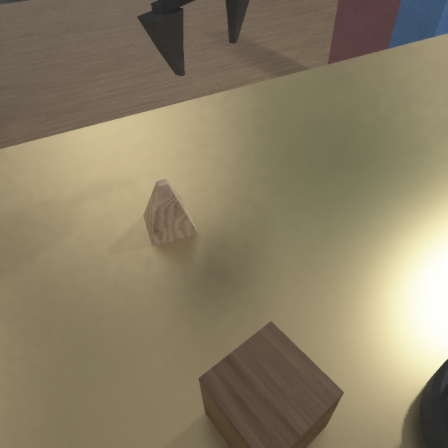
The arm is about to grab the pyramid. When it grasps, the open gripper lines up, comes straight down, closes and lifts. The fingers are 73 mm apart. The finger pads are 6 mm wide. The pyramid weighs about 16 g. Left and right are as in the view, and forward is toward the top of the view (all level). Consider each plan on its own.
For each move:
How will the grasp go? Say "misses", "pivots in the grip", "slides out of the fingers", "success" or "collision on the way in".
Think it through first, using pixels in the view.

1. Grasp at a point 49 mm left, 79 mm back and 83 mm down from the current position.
Open fingertips: [120, 228] and [177, 176]
Their height above the table: 19 mm
Way in: clear.
The fingers overlap it by 8 mm from their tips.
They meet a corner or a slope.
That's too steep for friction to hold.
Answer: slides out of the fingers

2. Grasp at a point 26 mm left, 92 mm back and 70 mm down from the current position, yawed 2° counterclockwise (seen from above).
Open fingertips: [145, 228] and [201, 173]
Their height above the table: 32 mm
Way in: clear.
The fingers overlap it by 7 mm from their tips.
They meet a corner or a slope.
That's too steep for friction to hold.
Answer: slides out of the fingers

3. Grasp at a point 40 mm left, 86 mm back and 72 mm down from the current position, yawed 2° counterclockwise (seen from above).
Open fingertips: [129, 224] and [185, 170]
Their height above the table: 30 mm
Way in: clear.
The fingers overlap it by 14 mm from their tips.
They meet a corner or a slope.
That's too steep for friction to hold.
Answer: slides out of the fingers

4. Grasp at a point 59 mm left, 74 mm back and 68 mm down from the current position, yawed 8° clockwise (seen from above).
Open fingertips: [99, 207] and [169, 161]
Their height above the table: 34 mm
Way in: clear.
Between the pads: nothing. They close 14 mm to the side of it.
Answer: misses

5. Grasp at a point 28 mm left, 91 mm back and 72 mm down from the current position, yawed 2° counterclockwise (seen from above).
Open fingertips: [144, 230] and [199, 175]
Their height above the table: 29 mm
Way in: clear.
The fingers overlap it by 14 mm from their tips.
They meet a corner or a slope.
That's too steep for friction to hold.
Answer: slides out of the fingers

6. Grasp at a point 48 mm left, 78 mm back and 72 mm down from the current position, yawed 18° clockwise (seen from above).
Open fingertips: [109, 210] and [187, 171]
Their height above the table: 30 mm
Way in: clear.
Between the pads: nothing. They close 1 mm to the side of it.
Answer: misses
